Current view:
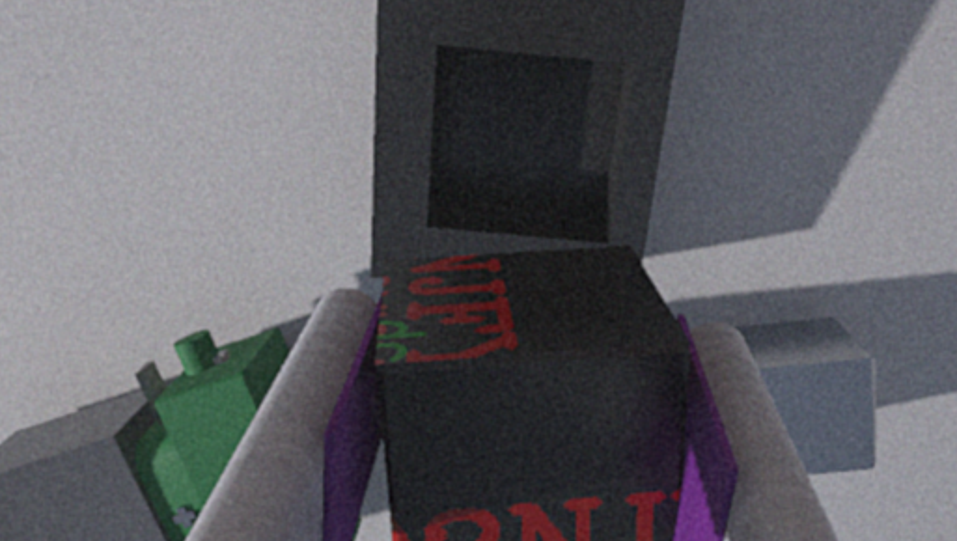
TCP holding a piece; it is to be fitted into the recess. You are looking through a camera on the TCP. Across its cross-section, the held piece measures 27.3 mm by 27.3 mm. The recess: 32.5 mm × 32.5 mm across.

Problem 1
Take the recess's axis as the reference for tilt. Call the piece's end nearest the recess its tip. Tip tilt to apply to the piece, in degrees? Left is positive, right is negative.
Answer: -7.2°
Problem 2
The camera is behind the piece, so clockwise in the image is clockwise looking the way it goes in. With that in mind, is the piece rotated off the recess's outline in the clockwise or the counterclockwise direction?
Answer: It's rotated off in the counterclockwise direction.
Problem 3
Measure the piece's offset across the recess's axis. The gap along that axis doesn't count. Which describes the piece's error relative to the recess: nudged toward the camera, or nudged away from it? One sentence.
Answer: It's nudged away from the camera.
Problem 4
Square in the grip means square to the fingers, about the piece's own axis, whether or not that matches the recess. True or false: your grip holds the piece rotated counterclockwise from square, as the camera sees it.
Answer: True
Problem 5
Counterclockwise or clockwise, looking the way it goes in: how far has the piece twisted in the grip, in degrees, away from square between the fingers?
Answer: counterclockwise, 6.7 degrees
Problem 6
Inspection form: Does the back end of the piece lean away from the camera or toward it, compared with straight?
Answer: The back end leans 4.4° toward the camera.
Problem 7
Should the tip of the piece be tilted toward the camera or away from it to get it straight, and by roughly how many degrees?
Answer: Toward the camera, 4.4°
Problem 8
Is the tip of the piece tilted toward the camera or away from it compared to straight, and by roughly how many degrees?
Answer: Away from the camera, 4.4°
